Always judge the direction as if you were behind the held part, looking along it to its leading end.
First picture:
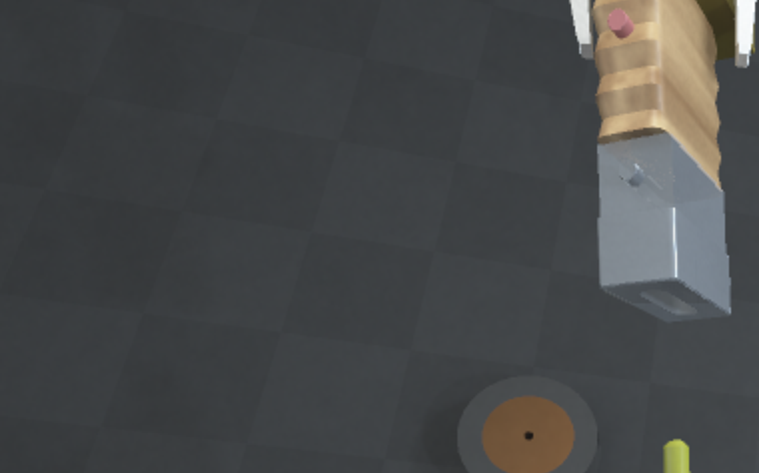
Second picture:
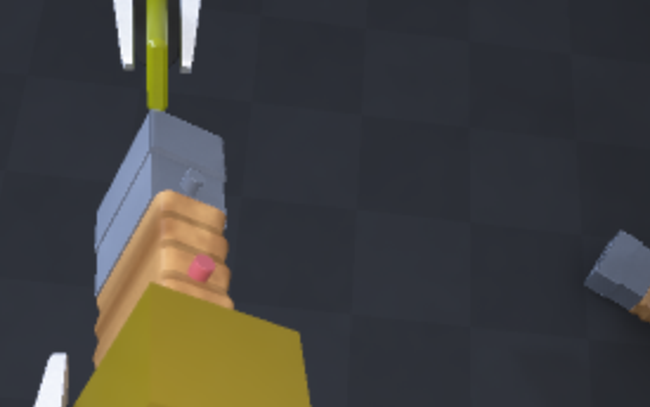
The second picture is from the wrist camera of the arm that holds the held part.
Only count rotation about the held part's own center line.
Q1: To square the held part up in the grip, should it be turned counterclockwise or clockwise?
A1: counterclockwise
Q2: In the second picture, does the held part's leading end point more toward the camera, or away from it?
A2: away
